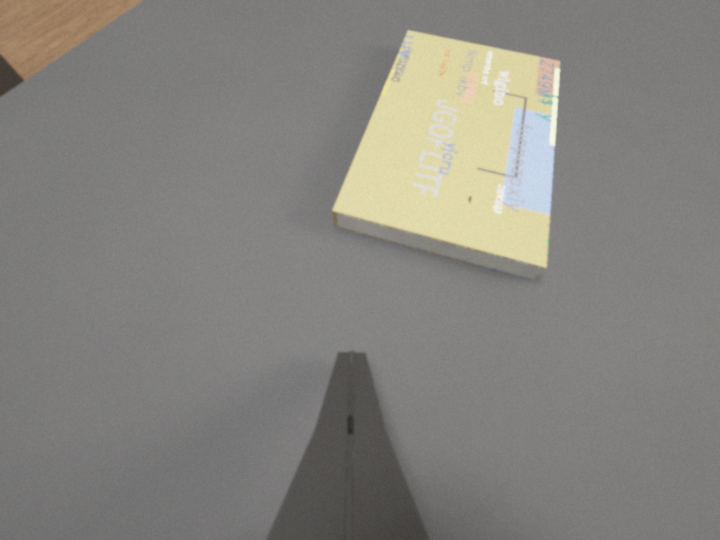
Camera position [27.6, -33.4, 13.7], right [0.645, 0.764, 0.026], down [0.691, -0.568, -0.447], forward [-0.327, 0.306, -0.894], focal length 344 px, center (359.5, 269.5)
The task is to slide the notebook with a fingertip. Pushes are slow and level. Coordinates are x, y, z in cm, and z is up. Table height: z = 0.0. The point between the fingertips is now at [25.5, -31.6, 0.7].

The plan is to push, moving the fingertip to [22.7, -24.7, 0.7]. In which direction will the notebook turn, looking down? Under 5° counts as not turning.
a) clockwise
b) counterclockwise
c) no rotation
c

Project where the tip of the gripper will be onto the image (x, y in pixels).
[428, 214]

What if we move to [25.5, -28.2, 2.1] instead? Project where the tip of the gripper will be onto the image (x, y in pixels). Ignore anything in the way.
[423, 291]

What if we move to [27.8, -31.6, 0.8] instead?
[394, 411]
